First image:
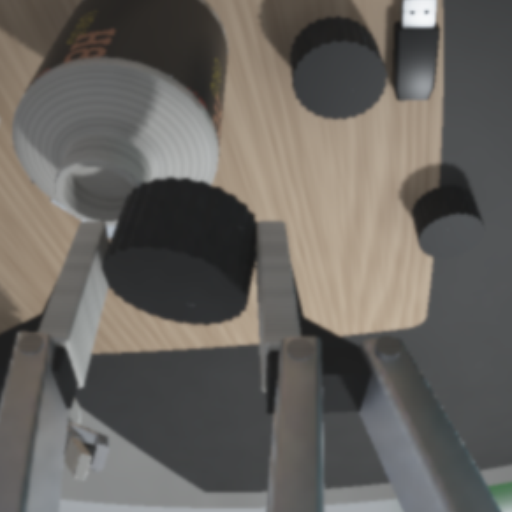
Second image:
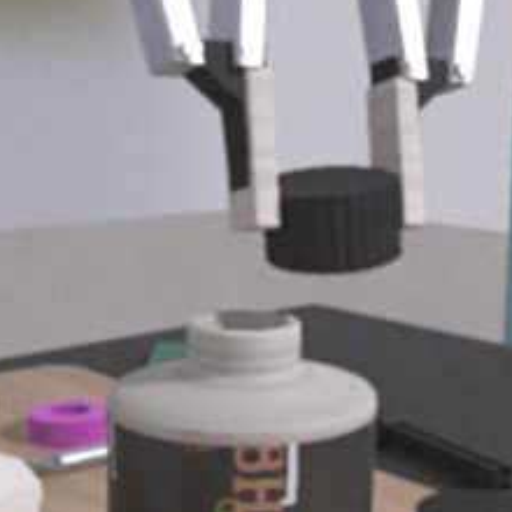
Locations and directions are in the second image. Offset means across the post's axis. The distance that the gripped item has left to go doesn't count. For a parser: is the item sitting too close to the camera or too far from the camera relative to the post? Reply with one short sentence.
It is too far from the camera.

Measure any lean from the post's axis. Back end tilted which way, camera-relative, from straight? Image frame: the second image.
Toward the camera.

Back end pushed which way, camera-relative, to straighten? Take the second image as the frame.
Away from the camera.

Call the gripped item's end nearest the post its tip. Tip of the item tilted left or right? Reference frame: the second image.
Right

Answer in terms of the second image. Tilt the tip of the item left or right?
Left

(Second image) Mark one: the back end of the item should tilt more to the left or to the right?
right

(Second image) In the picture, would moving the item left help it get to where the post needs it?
Yes
